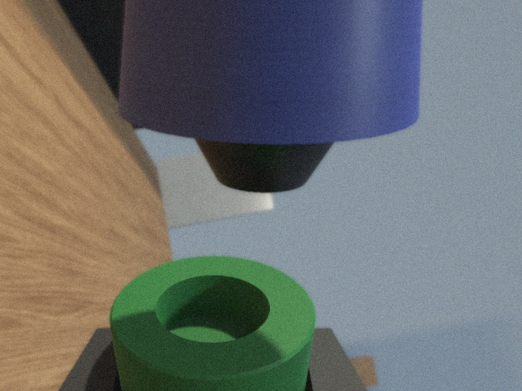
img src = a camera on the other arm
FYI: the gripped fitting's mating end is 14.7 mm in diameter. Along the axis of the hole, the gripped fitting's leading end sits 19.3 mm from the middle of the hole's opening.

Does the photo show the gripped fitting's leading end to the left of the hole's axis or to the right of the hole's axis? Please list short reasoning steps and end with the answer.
Tip at (261, 177), hole at (212, 305)
Gap along the axis ≈ 19.3 mm
Pushed straight in, it lands at (254, 316)
Its miss has a component of 41.6 px to the right
Scale that way ≈ 7.29 px/mm
Offset = 41.6 / 7.29 = 5.7 mm
Answer: right
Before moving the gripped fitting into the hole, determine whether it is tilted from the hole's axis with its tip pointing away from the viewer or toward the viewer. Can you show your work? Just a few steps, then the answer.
If it were straight, the gripped fitting would be seen about 69° from end-on
It's seen about 72° from end-on
Its rear end leans 72 - 69 = 3° away from the viewer, so its tip points toward the viewer
Answer: toward
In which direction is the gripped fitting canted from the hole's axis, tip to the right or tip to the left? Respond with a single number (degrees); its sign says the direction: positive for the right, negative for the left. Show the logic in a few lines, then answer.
Tip at (261, 177)
10 mm back along its center line: (266, 75)
If it were straight, that would be at (267, 76)
The difference has a component of 0.0 px to the right
At about 10.29 px/mm, that's 0.0 / 10.29 = 0.0 mm
Its rear end leans asin(0.0 / 10) = 0° that way
Answer: 0
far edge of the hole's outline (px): (215, 275)
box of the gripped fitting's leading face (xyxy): [217, 164, 307, 193]
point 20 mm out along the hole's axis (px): (210, 162)
